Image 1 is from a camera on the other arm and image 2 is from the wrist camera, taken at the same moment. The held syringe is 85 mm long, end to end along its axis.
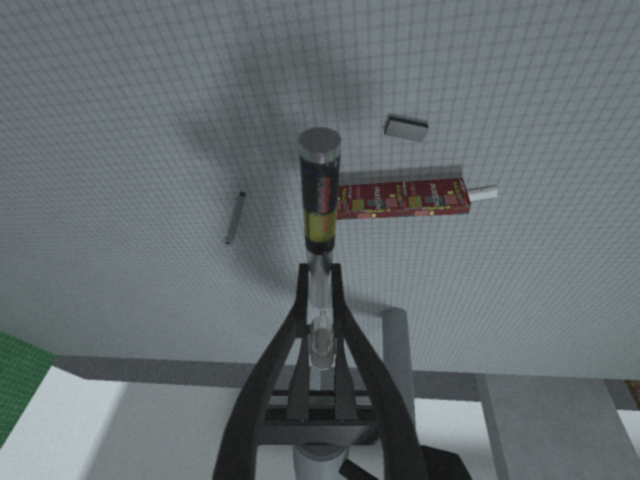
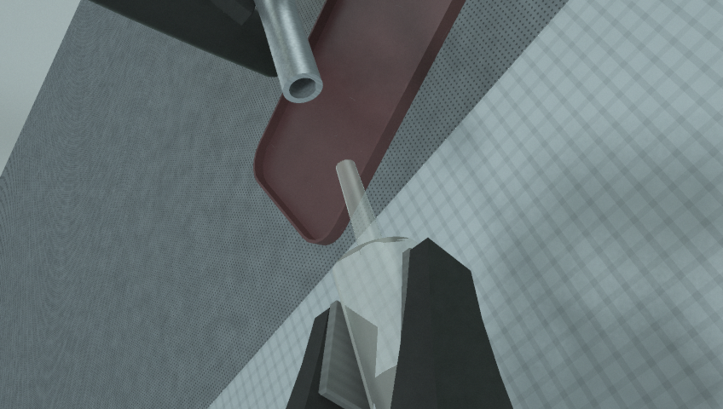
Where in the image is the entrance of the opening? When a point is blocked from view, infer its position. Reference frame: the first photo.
x=319, y=301
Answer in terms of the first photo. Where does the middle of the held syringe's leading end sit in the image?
x=323, y=312
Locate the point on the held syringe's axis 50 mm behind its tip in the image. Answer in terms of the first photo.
x=322, y=339
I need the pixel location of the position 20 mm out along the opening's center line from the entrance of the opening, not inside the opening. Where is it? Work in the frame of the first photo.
x=319, y=314
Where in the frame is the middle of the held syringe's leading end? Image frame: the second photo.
x=345, y=165
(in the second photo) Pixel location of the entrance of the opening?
x=302, y=88
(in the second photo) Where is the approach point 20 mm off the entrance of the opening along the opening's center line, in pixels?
x=323, y=153
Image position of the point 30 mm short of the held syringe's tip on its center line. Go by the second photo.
x=384, y=285
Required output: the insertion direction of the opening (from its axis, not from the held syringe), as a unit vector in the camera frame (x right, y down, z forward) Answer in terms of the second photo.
[-0.27, -0.80, 0.53]
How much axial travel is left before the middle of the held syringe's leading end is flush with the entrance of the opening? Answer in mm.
24.0 mm
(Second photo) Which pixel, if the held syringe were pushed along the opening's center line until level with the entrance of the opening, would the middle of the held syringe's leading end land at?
x=319, y=88
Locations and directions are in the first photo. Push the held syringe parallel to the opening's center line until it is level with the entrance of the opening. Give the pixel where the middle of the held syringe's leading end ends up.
x=323, y=296
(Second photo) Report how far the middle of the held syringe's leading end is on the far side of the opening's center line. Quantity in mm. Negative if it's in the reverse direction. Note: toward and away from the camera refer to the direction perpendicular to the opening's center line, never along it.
1.6
